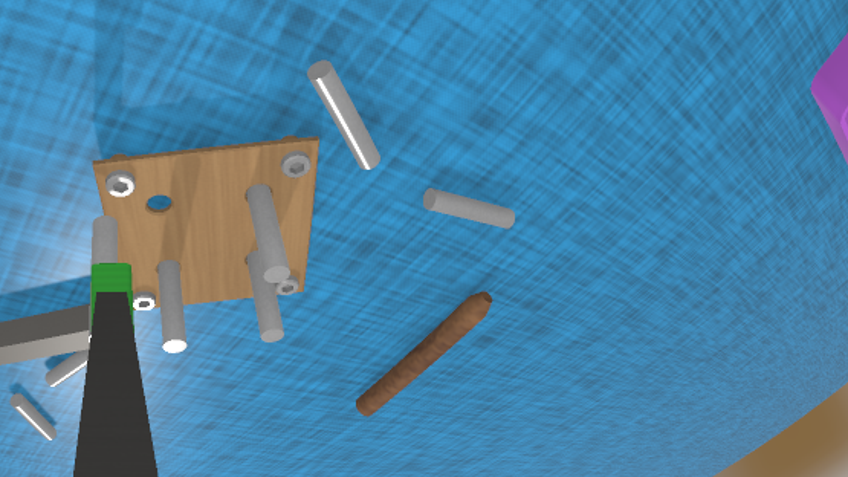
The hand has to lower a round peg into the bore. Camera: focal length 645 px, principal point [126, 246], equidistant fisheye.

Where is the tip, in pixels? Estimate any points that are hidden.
[105, 224]
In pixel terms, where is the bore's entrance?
[159, 205]
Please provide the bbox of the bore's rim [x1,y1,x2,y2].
[147, 196, 172, 214]
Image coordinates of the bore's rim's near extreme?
[159, 196]
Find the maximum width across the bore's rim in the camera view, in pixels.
25 px
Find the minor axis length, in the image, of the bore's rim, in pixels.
18 px
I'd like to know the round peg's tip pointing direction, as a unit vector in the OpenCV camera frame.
[-0.01, -0.75, 0.66]
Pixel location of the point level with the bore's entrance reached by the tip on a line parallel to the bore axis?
[105, 201]
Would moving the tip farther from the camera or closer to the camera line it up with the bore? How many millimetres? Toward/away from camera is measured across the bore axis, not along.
Farther, 2.0 mm
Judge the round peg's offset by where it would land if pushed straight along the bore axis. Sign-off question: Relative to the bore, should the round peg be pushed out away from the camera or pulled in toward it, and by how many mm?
Out away from the camera, 2.0 mm
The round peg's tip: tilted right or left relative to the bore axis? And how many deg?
Right, 1°
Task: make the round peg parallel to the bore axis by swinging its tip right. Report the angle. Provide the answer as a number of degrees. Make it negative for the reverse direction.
-1
